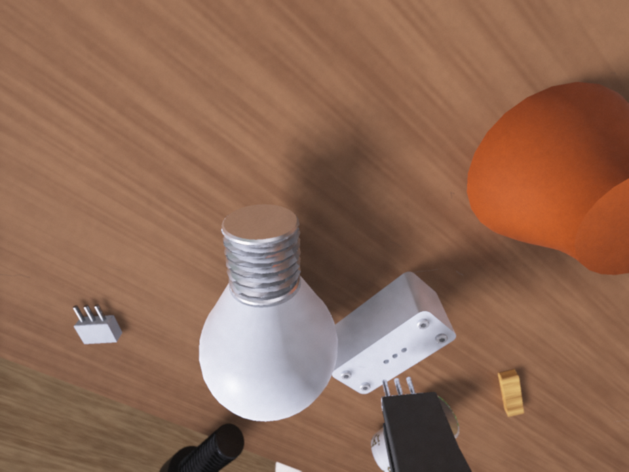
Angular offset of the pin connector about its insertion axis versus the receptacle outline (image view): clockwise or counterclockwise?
clockwise

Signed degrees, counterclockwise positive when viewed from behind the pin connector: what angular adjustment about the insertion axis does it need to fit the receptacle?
+40

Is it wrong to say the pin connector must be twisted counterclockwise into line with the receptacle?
No

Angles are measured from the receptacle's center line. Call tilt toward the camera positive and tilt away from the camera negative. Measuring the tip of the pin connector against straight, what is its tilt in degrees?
-5°

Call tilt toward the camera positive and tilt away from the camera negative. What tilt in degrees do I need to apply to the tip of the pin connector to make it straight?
+5°

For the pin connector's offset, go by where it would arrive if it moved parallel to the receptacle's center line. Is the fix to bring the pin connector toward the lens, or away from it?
Toward the lens, 1.9 mm.

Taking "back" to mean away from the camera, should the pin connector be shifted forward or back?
forward

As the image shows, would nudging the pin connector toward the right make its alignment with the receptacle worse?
No

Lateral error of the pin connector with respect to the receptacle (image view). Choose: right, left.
Left

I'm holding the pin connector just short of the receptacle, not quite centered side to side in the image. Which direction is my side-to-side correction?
Rightward.
